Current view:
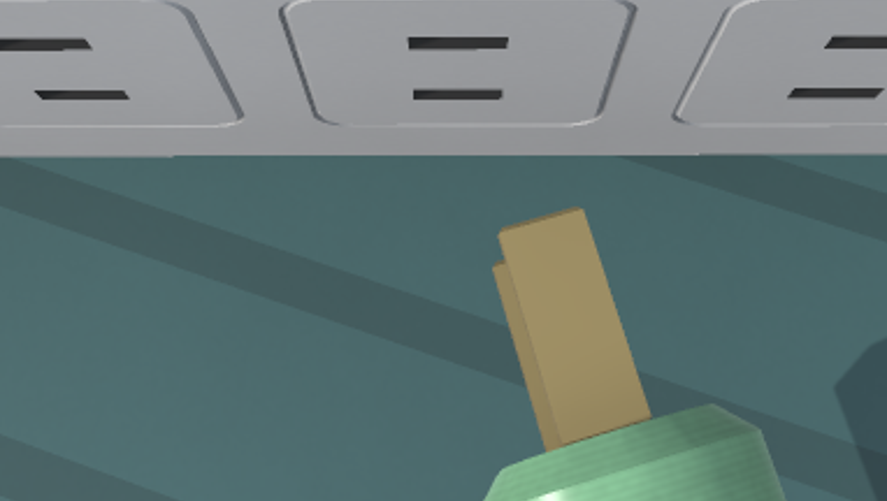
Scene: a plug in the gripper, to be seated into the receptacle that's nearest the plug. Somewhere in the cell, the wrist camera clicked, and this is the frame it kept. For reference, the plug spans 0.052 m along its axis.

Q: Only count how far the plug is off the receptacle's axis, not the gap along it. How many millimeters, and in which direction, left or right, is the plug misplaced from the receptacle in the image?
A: 5.7 mm, right
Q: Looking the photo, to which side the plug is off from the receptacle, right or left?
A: Right
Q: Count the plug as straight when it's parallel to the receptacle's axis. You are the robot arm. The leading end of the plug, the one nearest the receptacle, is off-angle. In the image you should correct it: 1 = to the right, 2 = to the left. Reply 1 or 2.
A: 1
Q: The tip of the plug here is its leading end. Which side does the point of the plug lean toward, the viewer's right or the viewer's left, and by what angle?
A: The viewer's left, 15.8°
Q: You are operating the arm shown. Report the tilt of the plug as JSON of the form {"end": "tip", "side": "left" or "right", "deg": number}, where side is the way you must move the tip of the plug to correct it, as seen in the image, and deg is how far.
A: {"end": "tip", "side": "right", "deg": 15.8}
